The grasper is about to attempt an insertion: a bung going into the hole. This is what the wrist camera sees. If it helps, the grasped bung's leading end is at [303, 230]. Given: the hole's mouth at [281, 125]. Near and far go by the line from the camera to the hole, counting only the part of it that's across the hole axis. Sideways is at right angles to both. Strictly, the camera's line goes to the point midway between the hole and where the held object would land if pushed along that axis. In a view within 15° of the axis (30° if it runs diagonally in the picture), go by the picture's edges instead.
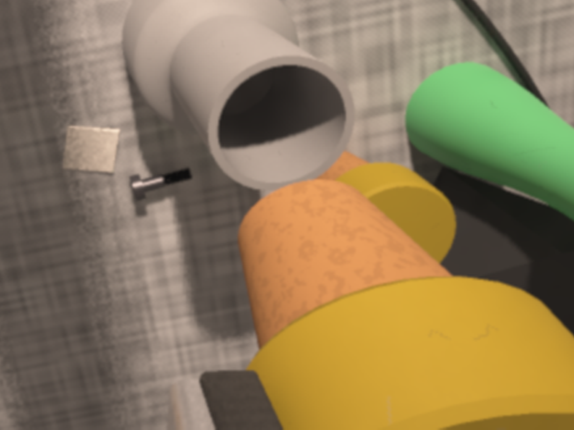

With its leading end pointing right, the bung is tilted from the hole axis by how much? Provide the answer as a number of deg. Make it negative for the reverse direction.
7
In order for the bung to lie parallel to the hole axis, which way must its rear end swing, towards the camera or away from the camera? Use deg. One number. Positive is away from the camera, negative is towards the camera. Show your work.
If it were straight, the bung would be seen about 43° from end-on
It's seen about 52° from end-on
Its rear end leans 52 - 43 = 9° away from the camera, so its leading end points towards the camera
So: -9
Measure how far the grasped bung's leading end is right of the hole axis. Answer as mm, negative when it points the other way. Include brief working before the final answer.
Leading end at [303, 230], hole at [281, 125]
Gap along the axis ≈ 33.0 mm
Pushed straight in, it lands at [235, 140]
Its miss has a component of 44.2 px left
Scale that way ≈ 4.5 px/mm
Offset = 44.2 / 4.5 = 9.8 mm
So: -9.8
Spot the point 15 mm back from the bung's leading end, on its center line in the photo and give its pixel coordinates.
[349, 311]
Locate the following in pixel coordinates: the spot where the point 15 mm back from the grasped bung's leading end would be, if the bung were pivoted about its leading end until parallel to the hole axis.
[353, 296]
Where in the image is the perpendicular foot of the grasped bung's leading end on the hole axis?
[366, 211]
